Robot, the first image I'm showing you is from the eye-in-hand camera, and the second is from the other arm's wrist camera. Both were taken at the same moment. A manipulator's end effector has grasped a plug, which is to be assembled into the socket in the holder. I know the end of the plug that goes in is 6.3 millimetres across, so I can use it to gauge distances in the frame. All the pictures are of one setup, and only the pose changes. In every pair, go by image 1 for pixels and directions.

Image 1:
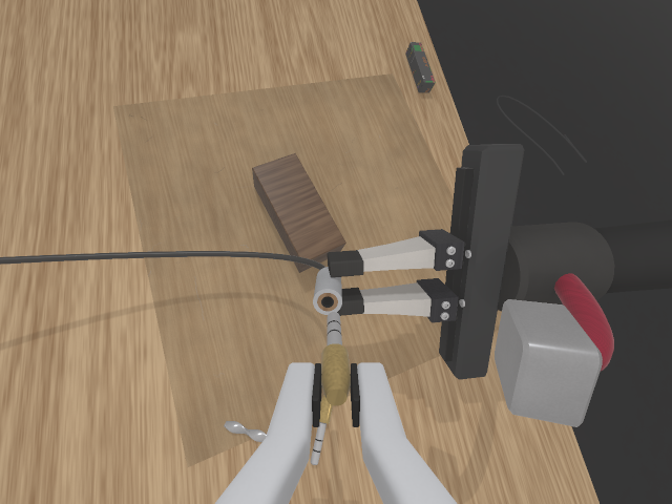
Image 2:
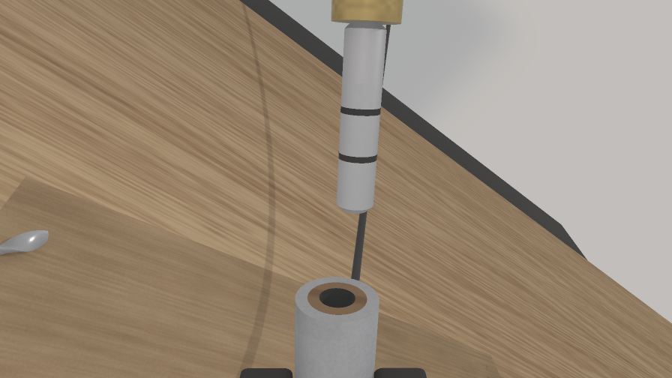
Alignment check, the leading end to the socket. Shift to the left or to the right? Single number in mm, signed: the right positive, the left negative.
-3.4
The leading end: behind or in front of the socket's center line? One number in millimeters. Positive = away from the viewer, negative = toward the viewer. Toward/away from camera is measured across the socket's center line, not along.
-2.5
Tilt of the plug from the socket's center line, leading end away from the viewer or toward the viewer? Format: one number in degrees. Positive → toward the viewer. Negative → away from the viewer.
-0.7

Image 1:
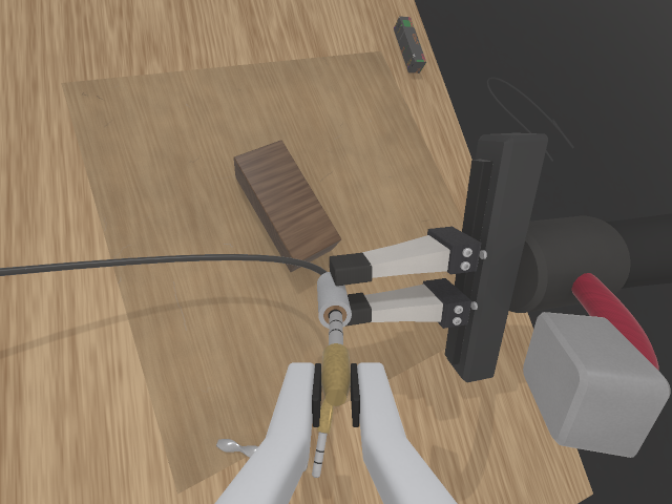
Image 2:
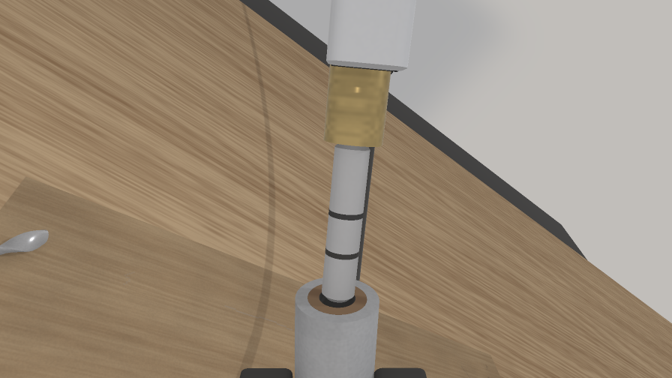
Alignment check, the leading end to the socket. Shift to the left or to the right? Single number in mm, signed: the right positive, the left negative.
-0.4
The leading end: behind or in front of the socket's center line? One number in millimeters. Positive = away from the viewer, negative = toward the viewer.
0.0
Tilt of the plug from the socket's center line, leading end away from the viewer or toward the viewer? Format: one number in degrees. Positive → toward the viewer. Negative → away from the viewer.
-3.7

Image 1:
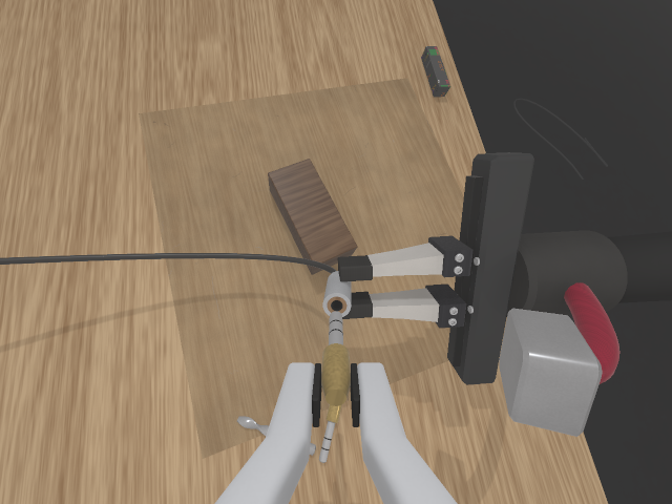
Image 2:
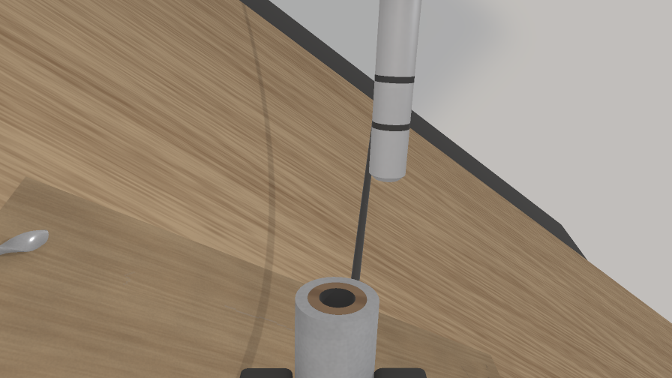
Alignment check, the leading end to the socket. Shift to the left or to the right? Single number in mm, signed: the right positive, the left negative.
0.0
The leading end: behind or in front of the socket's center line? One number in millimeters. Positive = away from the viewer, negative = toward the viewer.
-7.9
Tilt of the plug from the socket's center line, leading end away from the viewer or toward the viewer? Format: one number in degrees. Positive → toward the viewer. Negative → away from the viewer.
-0.3

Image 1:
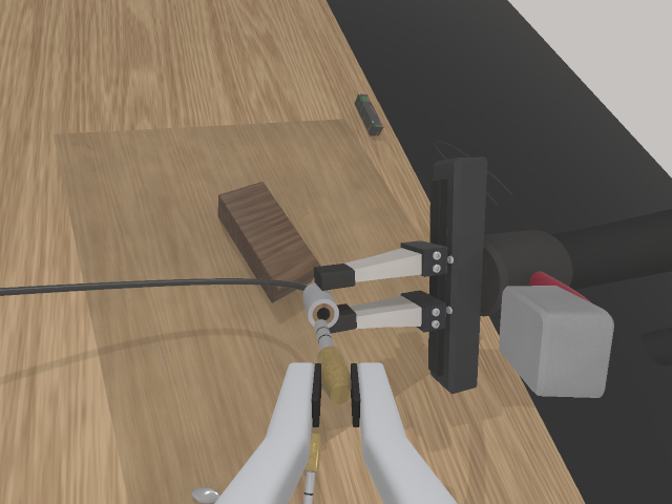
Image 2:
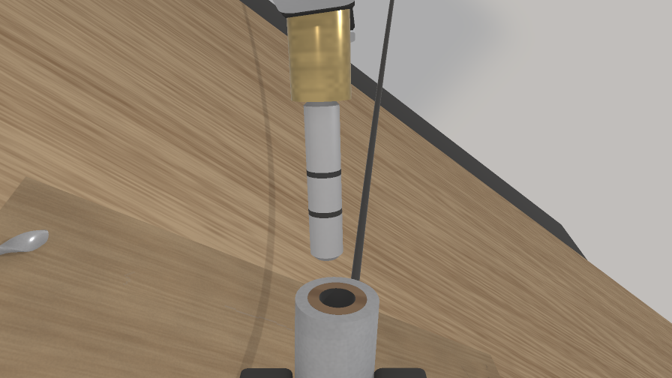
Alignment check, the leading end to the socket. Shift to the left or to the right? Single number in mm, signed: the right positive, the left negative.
3.3
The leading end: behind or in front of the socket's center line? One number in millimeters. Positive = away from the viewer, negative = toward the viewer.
1.4
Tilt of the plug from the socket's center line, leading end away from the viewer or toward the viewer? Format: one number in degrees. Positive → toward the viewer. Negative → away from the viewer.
3.1

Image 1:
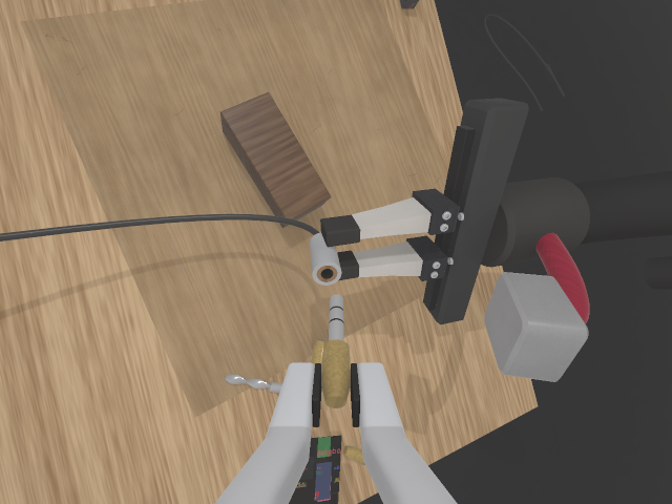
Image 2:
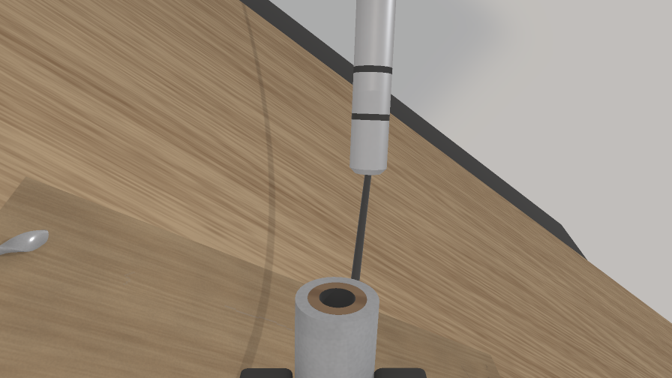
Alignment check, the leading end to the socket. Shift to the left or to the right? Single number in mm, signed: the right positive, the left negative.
-2.7
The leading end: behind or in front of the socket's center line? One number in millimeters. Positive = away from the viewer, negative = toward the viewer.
-4.1
